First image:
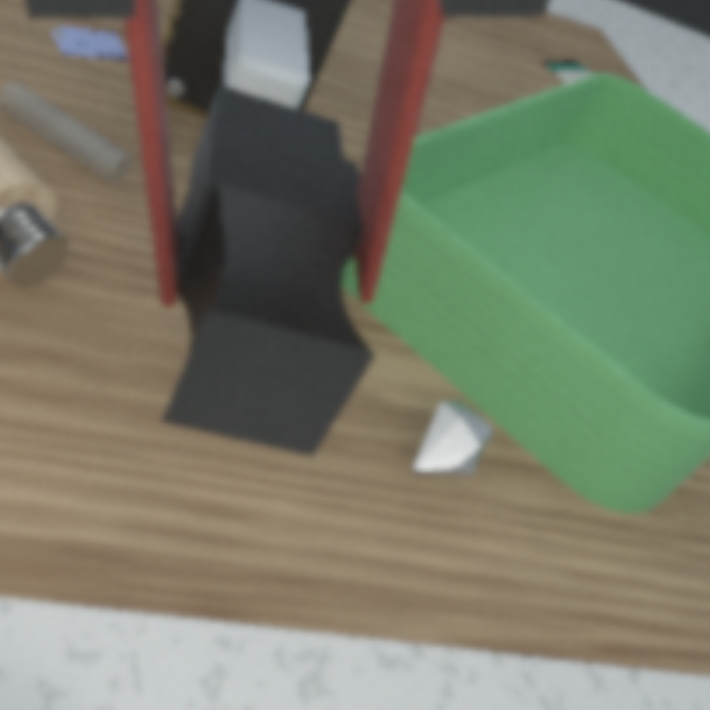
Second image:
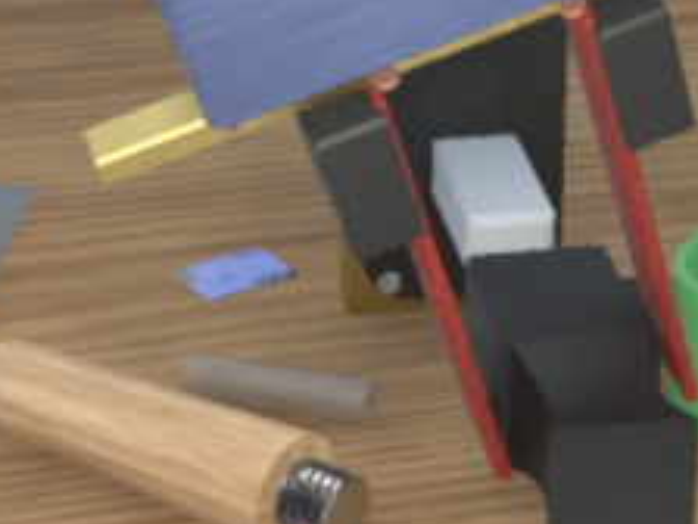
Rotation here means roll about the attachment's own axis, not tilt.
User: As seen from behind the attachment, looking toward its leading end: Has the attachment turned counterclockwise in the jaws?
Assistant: No
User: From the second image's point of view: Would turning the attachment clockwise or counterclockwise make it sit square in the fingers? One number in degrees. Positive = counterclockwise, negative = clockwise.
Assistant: 18.6
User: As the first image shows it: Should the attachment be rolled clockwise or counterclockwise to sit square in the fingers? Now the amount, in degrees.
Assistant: 18.6° counterclockwise
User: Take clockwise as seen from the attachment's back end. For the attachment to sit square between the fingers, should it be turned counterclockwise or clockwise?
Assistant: Counterclockwise
